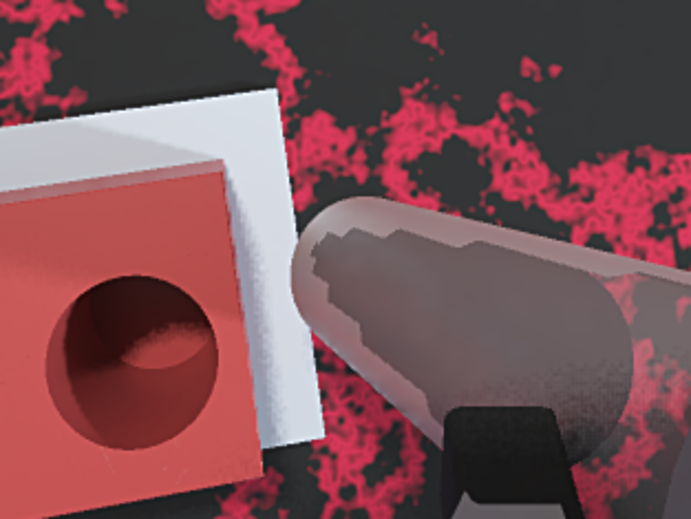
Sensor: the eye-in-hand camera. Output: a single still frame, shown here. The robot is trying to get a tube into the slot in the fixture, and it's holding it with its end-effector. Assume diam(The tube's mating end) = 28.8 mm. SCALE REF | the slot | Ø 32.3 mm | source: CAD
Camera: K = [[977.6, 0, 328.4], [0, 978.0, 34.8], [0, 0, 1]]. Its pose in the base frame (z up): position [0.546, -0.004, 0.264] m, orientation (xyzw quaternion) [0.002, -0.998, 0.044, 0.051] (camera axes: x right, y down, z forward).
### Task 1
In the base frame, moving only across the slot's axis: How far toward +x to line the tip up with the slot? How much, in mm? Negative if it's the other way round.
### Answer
43
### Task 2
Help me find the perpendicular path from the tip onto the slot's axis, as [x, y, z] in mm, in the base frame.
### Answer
[43.3, 16.6, 0.0]
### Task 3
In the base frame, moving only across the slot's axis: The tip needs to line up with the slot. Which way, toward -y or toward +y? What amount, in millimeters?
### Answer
+y, 17 mm
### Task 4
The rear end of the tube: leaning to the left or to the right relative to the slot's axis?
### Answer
Right
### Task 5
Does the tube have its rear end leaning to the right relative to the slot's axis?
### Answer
Yes
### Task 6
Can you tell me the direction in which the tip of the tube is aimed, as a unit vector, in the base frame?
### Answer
[0.14, 0.01, -0.99]
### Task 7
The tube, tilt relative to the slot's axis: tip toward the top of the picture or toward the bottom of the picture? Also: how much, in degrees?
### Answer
0 degrees
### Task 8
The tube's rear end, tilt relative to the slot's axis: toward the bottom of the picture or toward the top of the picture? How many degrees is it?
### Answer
0 degrees
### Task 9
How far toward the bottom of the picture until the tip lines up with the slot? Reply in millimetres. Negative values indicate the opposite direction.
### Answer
17
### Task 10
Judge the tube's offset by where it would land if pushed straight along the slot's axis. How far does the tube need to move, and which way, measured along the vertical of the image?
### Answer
17 mm toward the bottom
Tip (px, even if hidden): x=363, y=272
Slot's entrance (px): x=132, y=362
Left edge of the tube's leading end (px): x=296, y=275
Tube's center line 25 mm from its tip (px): x=404, y=294
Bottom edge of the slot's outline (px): x=131, y=450
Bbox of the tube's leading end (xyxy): [296, 203, 427, 342]
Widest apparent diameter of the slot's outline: 178 px
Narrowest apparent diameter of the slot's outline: 169 px
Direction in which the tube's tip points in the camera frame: [-0.24, 0.09, 0.97]
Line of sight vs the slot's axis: 14 degrees
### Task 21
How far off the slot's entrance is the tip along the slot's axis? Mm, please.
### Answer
Hard to tell when looking along the axis: about 0 to 8 mm. A look from the side would settle it.
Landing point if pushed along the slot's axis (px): x=359, y=268
